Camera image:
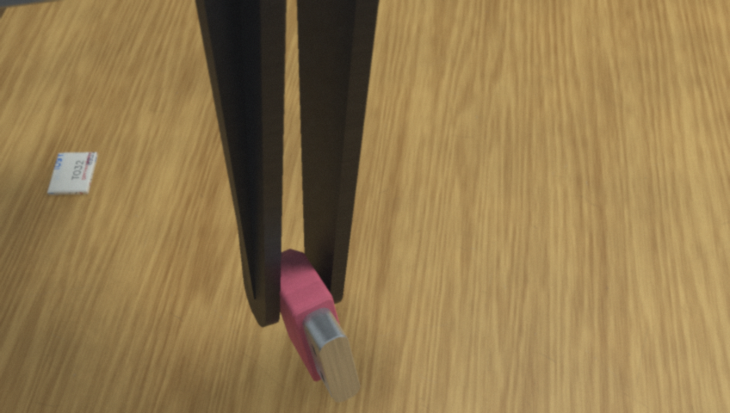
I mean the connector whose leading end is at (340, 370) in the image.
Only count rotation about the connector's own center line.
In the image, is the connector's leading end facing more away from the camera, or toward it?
Toward
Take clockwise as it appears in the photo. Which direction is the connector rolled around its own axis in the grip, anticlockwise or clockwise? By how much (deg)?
12 degrees anticlockwise
